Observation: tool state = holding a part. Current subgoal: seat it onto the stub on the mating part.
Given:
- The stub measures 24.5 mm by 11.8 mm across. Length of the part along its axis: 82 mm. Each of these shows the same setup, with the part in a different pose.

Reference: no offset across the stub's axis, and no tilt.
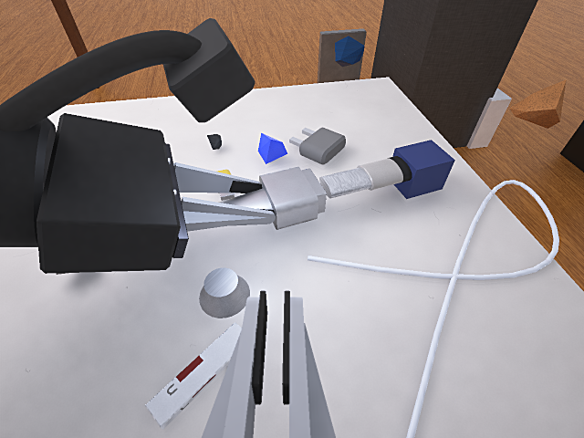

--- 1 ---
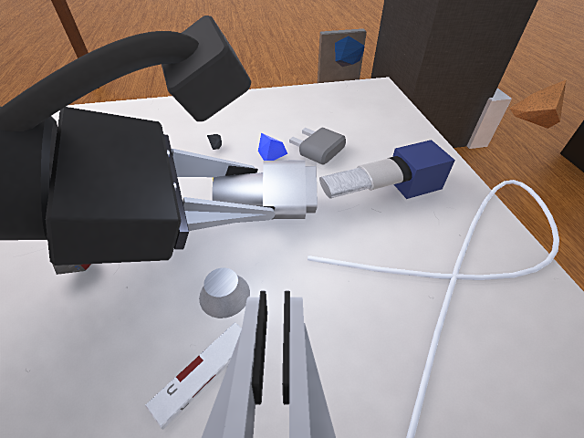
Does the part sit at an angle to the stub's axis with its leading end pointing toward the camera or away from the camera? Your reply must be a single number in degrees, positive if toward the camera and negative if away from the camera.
13.9

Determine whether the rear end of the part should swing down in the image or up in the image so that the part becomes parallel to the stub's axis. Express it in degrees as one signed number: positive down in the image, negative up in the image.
13.9

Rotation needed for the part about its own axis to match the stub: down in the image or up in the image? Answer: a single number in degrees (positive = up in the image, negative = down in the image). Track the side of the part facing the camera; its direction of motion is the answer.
29.4
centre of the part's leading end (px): (315, 189)

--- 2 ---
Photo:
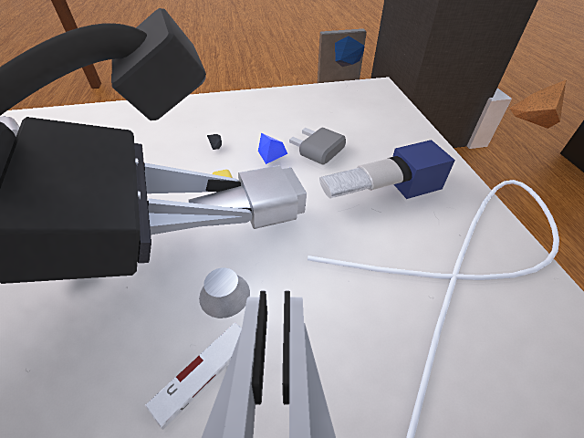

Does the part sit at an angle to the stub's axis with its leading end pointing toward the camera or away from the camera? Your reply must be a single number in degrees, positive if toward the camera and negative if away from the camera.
-2.6

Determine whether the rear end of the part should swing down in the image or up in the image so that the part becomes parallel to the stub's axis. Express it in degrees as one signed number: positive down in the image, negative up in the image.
2.4

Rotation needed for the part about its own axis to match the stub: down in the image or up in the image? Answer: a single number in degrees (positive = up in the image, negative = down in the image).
0.0
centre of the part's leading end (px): (297, 189)

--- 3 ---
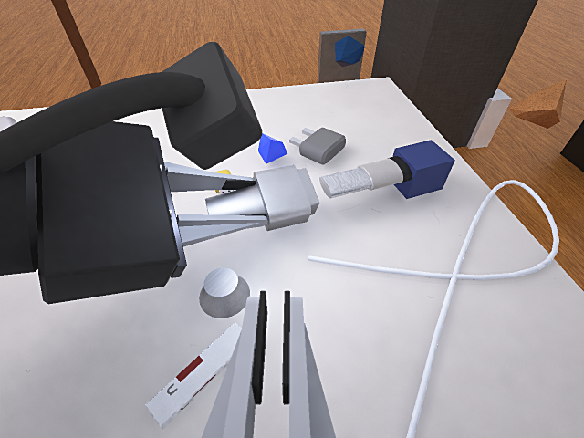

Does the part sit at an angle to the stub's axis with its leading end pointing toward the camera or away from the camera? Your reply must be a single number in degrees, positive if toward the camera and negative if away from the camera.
-2.2

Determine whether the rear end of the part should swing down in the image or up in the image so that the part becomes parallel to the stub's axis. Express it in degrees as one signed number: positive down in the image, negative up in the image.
2.4

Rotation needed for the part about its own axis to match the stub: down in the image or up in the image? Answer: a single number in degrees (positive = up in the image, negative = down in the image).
19.2
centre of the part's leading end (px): (310, 191)

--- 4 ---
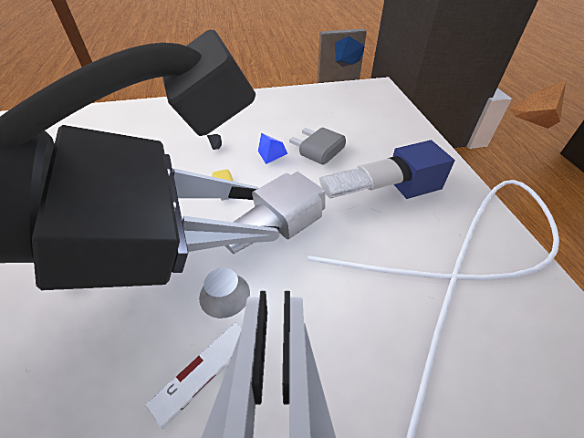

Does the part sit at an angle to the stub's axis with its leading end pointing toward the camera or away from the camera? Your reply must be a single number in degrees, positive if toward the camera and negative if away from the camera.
-12.3

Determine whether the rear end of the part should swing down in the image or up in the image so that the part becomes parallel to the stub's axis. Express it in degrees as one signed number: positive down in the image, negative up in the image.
-15.4

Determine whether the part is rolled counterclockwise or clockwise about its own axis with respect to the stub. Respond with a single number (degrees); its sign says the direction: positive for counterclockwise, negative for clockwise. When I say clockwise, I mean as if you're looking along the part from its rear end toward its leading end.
2.2
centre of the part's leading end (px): (311, 189)

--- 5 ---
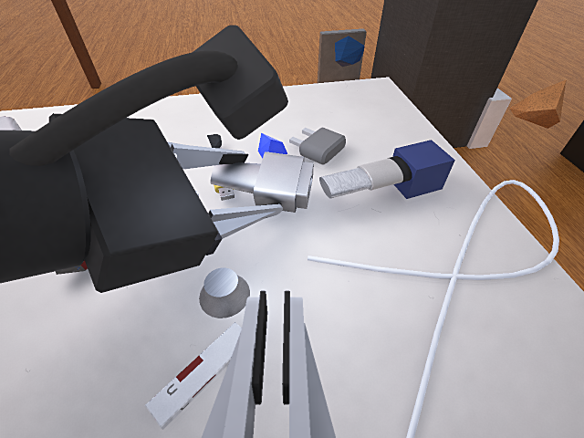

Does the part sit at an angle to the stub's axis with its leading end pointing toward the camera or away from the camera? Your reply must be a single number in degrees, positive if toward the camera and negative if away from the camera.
22.3

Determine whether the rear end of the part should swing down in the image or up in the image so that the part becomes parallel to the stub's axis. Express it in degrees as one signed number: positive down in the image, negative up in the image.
22.2

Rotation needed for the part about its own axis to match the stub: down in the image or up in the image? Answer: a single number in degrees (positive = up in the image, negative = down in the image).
15.2
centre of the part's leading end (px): (310, 186)

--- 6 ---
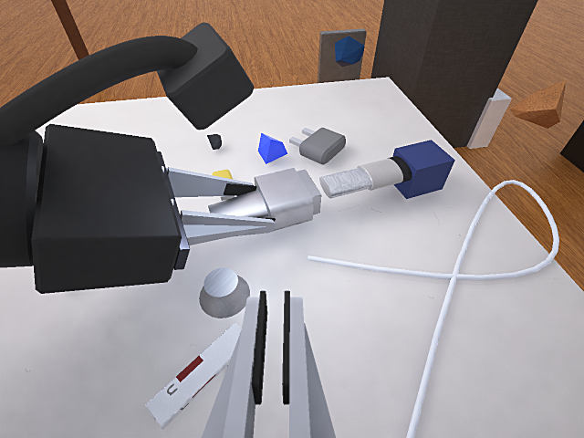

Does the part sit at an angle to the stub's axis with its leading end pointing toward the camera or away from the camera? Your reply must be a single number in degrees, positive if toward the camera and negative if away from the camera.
0.1

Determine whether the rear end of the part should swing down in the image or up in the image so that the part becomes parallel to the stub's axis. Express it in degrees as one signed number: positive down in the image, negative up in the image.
-0.2

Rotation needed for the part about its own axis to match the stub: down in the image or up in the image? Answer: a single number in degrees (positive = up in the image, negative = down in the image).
0.0
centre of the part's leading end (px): (312, 190)

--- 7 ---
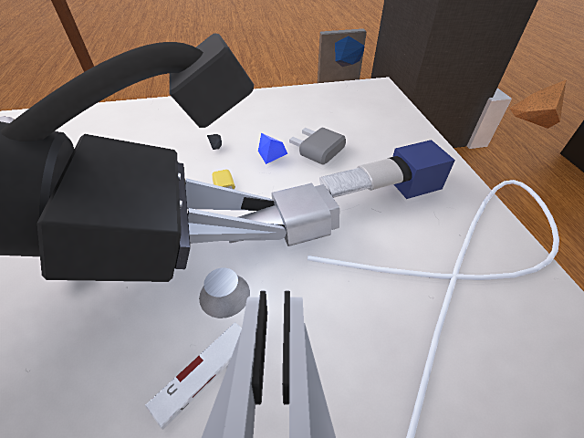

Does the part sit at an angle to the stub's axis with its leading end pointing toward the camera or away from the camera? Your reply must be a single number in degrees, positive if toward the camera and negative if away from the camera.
3.8

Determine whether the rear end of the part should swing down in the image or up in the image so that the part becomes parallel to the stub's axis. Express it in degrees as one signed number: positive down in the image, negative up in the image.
0.8

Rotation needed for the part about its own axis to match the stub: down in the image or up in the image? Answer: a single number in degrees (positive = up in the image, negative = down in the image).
-8.5
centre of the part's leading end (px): (331, 205)
